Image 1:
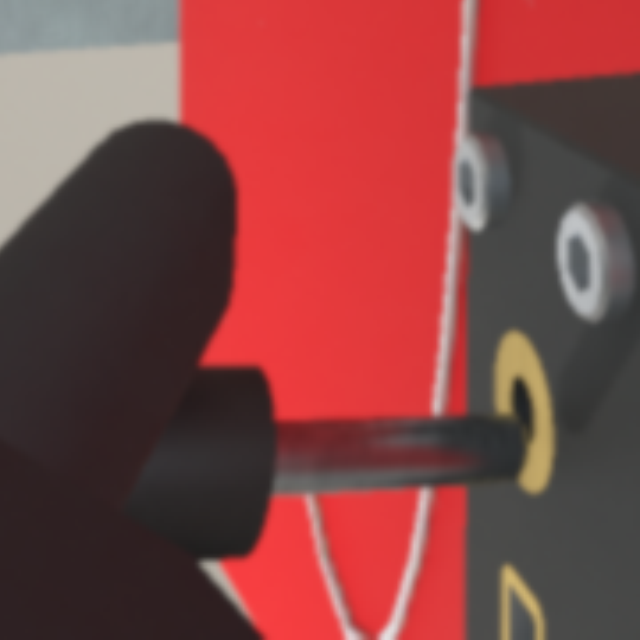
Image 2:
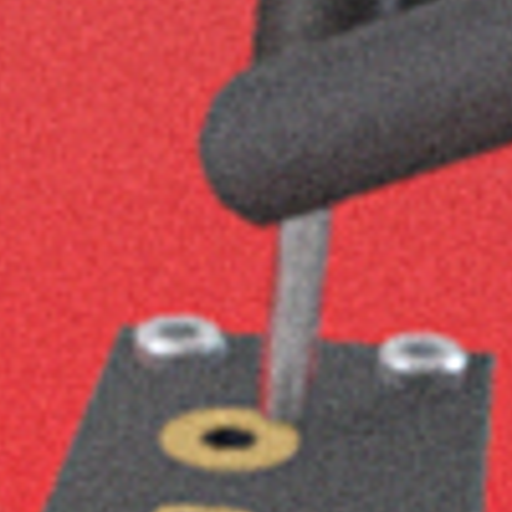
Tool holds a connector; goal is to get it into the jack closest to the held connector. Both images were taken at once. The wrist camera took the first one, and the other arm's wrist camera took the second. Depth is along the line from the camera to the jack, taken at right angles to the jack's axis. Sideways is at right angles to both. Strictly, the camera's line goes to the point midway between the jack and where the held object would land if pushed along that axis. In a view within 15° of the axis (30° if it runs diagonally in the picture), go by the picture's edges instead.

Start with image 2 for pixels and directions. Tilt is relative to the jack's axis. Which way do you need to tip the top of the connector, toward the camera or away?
toward
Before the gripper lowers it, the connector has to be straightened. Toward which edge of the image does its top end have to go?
Left
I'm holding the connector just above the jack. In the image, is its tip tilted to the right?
No
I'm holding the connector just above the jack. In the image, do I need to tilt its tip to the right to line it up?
Yes
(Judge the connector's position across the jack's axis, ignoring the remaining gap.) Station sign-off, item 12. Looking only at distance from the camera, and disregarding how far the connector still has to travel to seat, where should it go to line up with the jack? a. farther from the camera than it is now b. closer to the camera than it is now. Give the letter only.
a
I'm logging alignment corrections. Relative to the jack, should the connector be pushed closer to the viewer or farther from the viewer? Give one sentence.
It should be pushed farther from the viewer.
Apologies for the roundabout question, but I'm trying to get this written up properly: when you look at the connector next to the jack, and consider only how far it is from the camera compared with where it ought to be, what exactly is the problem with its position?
It's too close to the camera
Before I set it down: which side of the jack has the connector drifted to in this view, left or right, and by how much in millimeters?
Right, 3.8 millimeters
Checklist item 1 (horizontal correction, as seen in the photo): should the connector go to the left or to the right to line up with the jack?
Left
